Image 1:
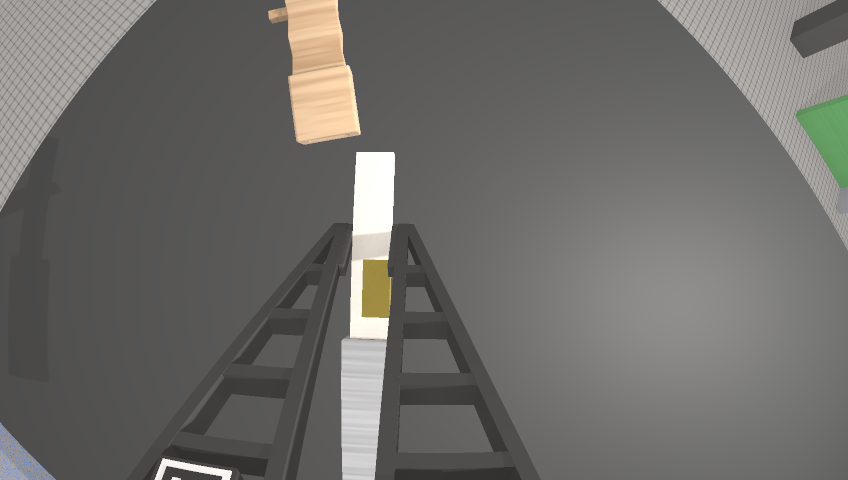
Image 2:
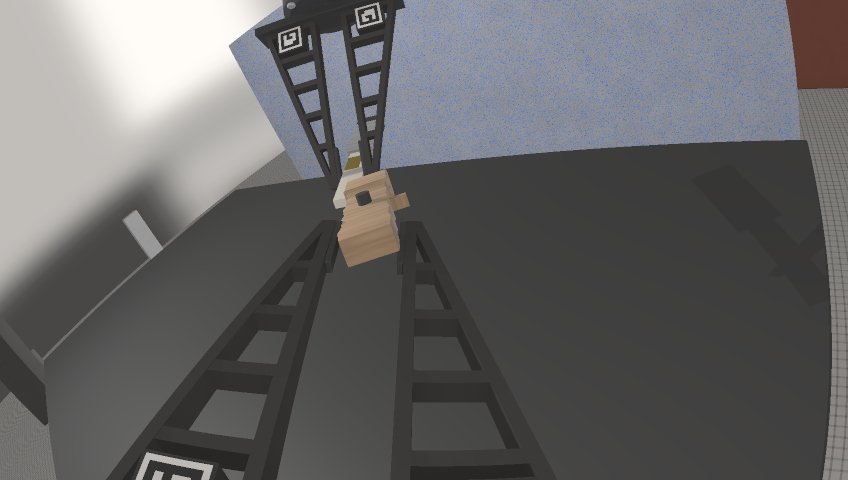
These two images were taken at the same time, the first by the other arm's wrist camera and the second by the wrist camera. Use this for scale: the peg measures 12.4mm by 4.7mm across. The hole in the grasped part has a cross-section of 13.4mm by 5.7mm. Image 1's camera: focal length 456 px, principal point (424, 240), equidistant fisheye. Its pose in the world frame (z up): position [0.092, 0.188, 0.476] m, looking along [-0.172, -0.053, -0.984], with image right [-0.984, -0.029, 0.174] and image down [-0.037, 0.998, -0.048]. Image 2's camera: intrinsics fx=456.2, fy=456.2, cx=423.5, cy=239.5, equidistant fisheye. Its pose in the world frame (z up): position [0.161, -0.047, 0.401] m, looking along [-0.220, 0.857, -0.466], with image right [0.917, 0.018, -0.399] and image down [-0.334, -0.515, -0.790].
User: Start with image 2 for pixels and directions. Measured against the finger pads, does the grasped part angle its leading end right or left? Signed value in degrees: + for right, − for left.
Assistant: -6

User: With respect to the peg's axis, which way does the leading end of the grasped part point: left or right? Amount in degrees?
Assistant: left, 2°

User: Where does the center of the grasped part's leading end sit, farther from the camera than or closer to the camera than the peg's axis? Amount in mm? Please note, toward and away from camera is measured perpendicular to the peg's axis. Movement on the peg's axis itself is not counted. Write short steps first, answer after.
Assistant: Image 2: leading end at (370, 187), peg at (346, 202)
Image 1: leading end at (329, 138), peg at (375, 153)
Let g be the gap along the axis, d the offset away from image 2's camera, and s the offset to the right in image 2
s ≈ 9.3 mm
In image 2 it looks -10.0 mm out along the axis: 0.5 g + 0.87 d - 0.04 s = -10.0
In image 1 it looks 4.6 mm out along the axis: 0.96 g - 0.22 d - 0.17 s = 4.6
Solving: g = 3.4 mm, d = -13.0 mm
Final answer: closer, 13.0 mm

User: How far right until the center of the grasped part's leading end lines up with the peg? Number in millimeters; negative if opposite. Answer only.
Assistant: -9.3

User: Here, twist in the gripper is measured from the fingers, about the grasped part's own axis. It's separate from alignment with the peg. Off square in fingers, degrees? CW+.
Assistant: -18°

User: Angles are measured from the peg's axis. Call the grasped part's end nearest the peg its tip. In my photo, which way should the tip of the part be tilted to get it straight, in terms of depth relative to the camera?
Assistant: Toward the camera

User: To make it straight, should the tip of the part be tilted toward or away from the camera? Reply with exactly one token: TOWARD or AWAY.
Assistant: TOWARD

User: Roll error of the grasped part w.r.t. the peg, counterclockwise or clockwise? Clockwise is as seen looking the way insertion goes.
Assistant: counterclockwise

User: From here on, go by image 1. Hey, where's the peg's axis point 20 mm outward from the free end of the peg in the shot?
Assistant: (378, 98)

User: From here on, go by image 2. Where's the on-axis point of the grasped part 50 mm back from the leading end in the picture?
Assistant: (369, 214)

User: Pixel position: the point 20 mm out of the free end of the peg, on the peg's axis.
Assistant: (339, 223)

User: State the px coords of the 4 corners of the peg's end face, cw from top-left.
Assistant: (332, 200), (356, 195), (359, 203), (335, 208)

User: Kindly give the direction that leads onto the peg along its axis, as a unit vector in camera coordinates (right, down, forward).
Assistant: [0.00, -0.55, 0.84]

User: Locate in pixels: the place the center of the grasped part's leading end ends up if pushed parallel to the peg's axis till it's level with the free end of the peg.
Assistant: (370, 184)

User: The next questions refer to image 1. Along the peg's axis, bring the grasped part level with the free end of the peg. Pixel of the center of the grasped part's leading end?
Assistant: (328, 148)
